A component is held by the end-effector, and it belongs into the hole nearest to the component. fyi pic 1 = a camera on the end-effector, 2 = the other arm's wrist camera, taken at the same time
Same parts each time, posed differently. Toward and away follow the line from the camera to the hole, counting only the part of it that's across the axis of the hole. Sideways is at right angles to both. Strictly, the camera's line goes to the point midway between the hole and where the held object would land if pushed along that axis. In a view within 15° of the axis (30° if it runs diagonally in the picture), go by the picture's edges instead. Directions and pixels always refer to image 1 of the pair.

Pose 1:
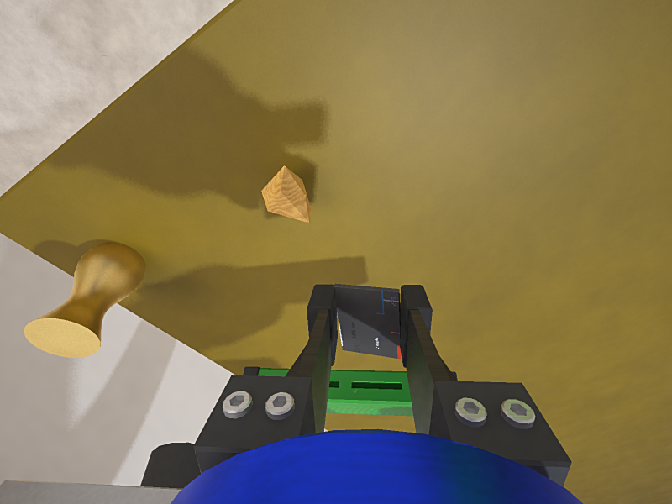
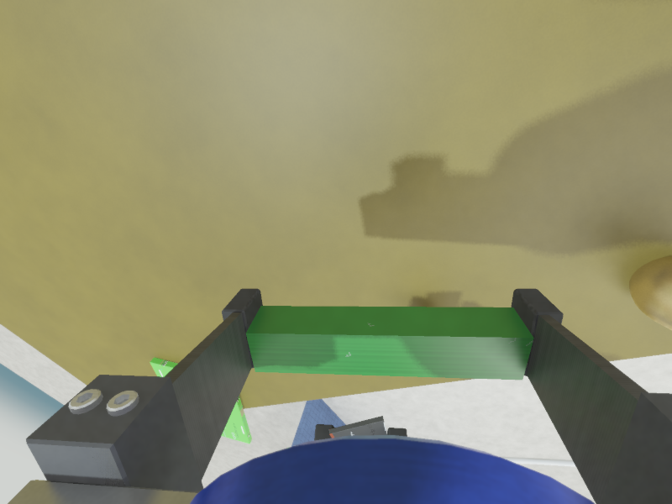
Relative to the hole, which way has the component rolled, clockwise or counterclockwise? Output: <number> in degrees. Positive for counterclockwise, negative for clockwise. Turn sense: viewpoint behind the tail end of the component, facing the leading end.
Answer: -13.4
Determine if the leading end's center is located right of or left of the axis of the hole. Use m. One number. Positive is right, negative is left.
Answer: -0.003
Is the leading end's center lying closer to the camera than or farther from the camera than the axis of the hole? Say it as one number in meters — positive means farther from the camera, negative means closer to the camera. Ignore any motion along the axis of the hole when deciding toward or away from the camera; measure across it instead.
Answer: -0.001
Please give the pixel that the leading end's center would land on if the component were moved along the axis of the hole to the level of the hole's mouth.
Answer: (369, 385)
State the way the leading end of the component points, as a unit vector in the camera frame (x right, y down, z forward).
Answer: [0.11, 0.88, 0.46]

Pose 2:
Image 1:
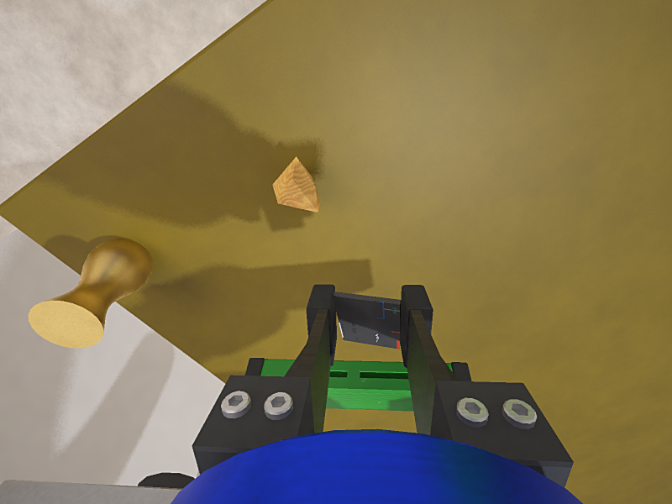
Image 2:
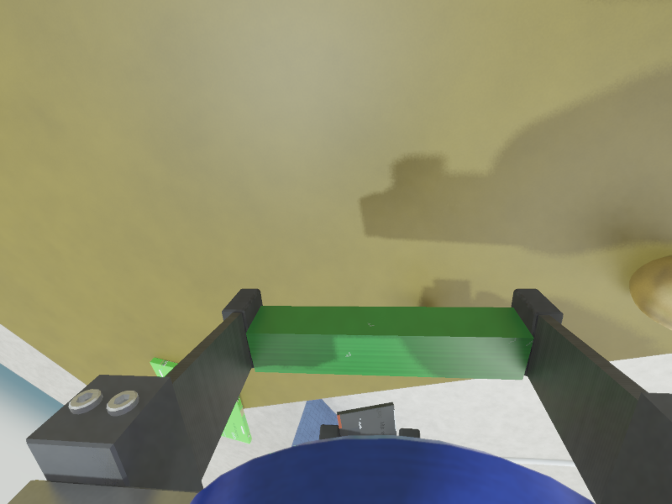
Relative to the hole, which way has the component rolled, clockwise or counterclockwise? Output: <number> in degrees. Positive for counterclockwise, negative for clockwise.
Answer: -11.5
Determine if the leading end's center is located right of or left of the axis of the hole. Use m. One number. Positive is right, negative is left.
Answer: -0.007
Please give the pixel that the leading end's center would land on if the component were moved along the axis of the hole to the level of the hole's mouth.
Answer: (370, 374)
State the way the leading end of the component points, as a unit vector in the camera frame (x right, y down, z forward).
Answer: [0.13, 0.69, 0.71]

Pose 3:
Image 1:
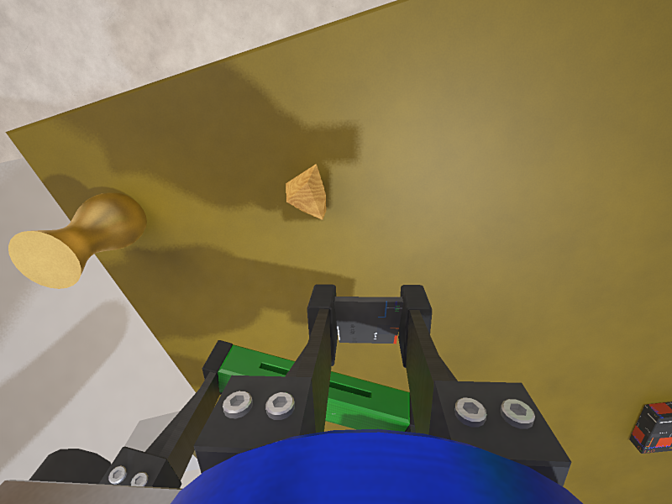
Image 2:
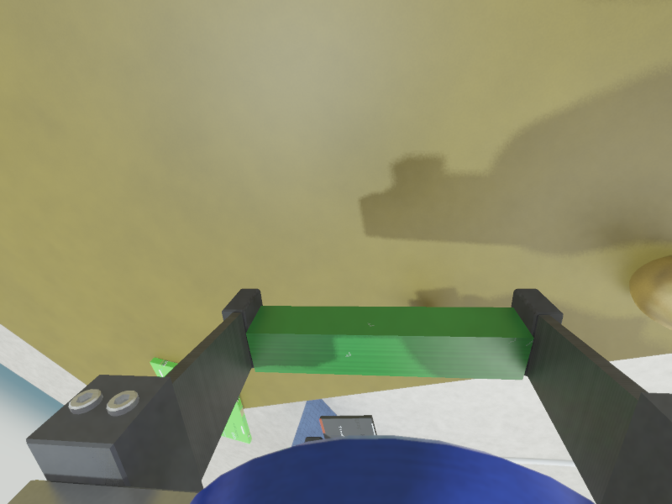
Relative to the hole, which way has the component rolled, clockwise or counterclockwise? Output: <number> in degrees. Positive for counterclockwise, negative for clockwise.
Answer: 7.9
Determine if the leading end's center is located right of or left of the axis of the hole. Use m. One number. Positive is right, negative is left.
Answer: 0.001
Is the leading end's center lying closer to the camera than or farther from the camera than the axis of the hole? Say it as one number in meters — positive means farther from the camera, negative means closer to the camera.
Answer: 0.002
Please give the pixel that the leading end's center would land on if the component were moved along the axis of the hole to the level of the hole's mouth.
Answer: (350, 385)
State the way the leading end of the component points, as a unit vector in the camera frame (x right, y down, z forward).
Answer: [0.05, 0.67, 0.74]

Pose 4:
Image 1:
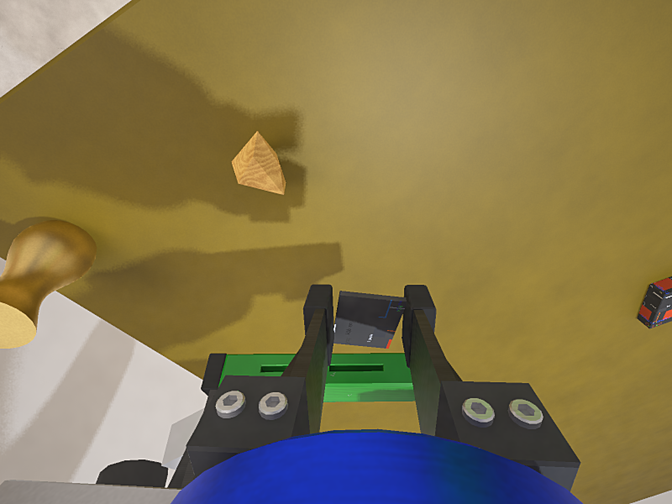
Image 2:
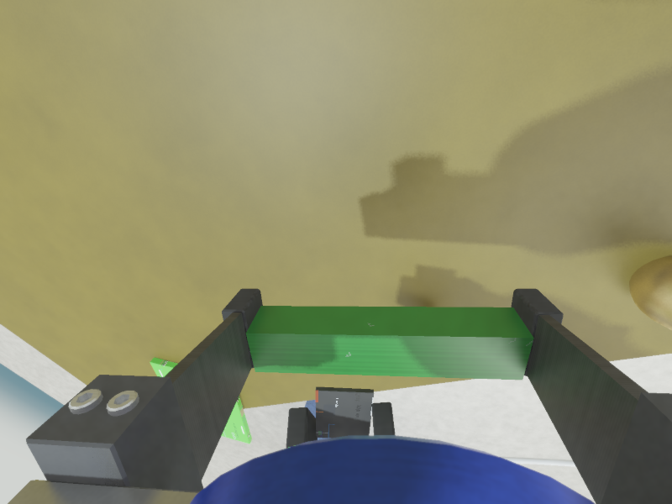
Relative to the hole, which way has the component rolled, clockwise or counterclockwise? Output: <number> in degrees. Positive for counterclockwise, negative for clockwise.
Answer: -3.6
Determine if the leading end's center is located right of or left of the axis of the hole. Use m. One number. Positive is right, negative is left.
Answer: 0.000
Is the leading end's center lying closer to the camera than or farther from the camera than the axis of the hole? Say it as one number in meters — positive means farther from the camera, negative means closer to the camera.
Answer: 0.002
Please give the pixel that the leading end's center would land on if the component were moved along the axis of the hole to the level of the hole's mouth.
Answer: (357, 363)
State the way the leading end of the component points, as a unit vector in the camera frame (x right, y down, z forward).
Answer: [-0.11, 0.72, 0.68]

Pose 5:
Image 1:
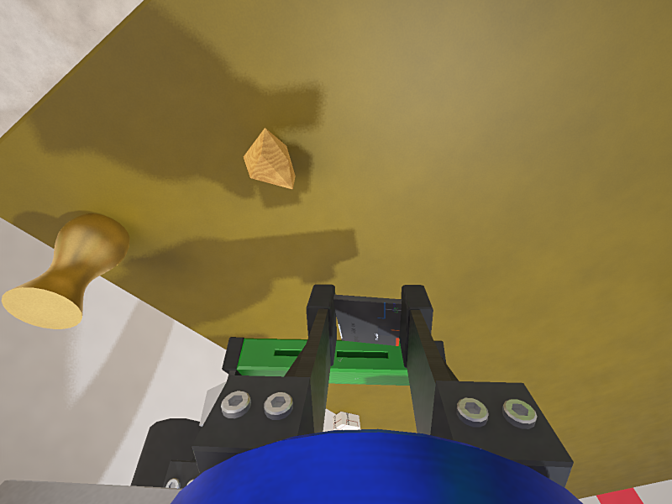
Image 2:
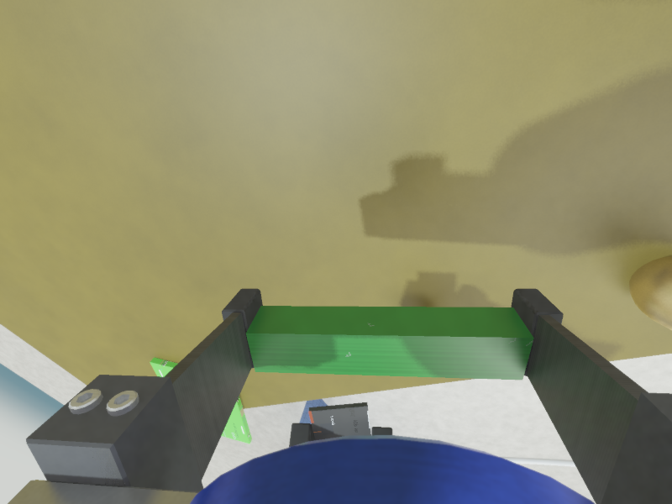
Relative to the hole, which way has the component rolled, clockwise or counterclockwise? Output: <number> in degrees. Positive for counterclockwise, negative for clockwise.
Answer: -6.3
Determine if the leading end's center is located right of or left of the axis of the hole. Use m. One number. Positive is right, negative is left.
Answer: 0.003
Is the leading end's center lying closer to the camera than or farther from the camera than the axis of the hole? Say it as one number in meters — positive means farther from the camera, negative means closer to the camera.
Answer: -0.003
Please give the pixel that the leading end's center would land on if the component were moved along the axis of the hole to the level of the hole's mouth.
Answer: (369, 360)
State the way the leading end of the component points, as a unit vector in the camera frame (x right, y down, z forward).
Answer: [0.10, 0.67, 0.74]
